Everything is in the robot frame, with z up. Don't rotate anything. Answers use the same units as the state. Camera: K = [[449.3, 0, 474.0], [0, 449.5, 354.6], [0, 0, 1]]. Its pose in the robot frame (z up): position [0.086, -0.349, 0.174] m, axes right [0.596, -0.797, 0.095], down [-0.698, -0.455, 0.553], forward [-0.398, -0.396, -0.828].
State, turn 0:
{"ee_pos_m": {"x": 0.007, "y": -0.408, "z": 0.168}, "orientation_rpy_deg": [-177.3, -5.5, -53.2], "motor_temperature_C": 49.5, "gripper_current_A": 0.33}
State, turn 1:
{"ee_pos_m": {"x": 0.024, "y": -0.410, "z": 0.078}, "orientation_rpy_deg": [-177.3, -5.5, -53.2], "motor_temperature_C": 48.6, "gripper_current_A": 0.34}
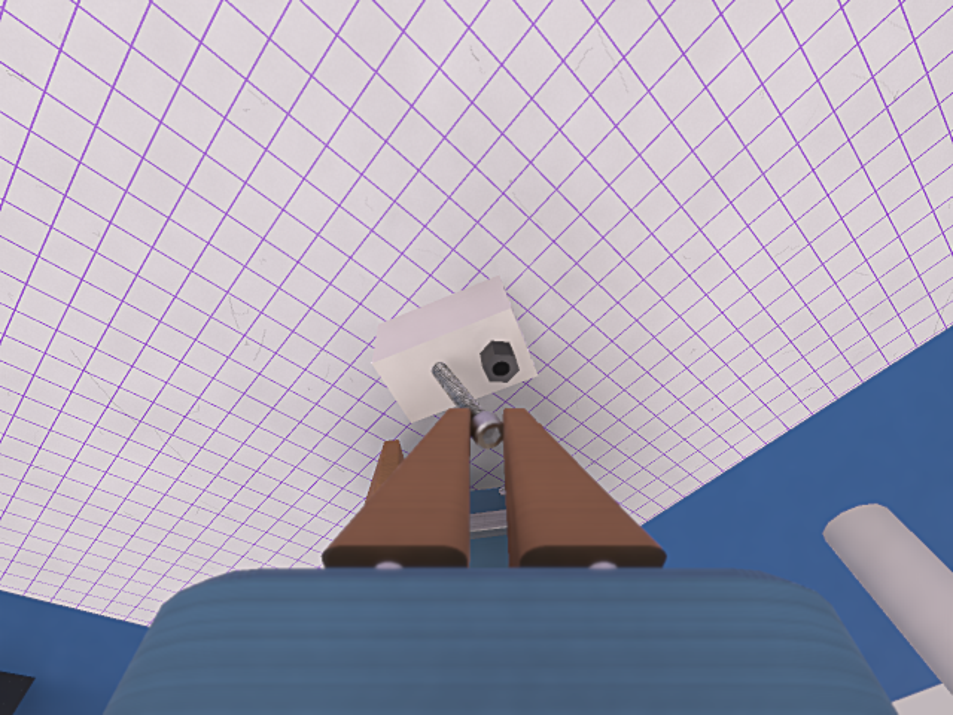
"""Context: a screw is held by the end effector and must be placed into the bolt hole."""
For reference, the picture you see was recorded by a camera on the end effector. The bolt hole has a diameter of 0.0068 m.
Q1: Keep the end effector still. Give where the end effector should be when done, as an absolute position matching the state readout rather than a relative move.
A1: {"x": 0.024, "y": -0.410, "z": 0.078}
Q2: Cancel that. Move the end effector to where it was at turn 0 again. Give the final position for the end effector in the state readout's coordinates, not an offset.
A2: {"x": 0.007, "y": -0.408, "z": 0.168}
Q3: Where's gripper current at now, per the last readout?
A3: 0.34 A
